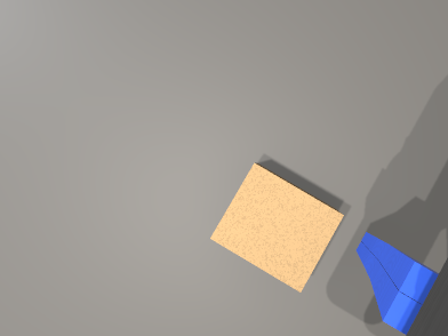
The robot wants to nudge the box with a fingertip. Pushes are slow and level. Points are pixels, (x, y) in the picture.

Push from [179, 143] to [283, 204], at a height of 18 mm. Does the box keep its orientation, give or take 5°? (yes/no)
no

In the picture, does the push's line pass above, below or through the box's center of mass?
Above it
